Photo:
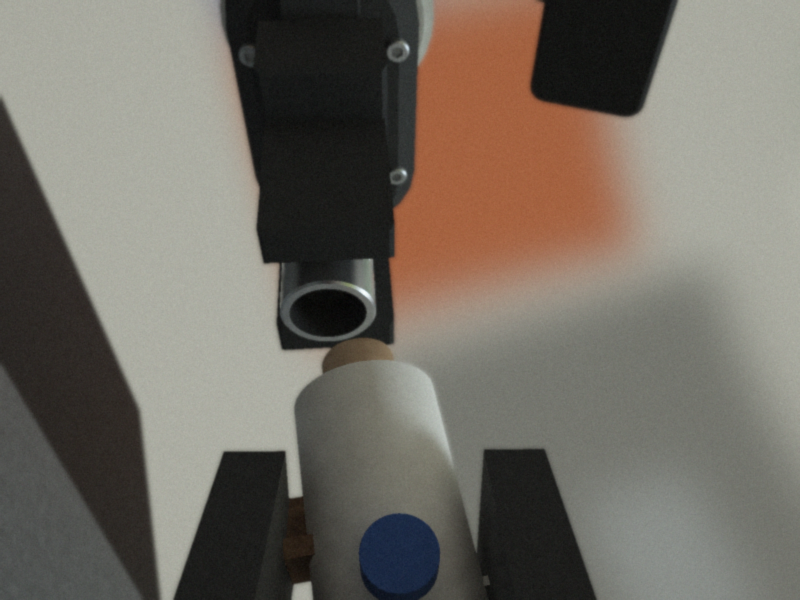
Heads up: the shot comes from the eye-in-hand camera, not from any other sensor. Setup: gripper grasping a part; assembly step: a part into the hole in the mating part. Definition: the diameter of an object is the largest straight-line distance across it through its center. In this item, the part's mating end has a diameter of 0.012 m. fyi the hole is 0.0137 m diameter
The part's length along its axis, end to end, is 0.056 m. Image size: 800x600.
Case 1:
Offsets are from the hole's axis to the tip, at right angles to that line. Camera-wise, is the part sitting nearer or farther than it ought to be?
nearer
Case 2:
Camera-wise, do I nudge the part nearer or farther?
farther
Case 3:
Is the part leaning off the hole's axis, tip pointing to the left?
Yes
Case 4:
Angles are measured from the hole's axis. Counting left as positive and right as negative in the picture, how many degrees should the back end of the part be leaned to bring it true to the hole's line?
6°
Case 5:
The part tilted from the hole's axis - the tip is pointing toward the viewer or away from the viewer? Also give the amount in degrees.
Away, 1 deg
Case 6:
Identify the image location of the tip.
[357, 359]
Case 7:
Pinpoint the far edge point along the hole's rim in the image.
[329, 337]
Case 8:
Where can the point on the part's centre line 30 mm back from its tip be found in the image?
[388, 533]
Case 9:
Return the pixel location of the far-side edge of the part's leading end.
[357, 378]
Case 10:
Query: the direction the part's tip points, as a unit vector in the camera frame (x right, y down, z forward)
[-0.18, -0.75, 0.64]
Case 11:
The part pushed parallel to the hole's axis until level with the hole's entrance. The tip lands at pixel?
[354, 308]
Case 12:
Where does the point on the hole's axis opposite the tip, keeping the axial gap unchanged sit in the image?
[328, 365]
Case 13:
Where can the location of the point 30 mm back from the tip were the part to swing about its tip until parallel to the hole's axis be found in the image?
[364, 537]
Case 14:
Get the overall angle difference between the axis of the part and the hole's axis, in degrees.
6 deg
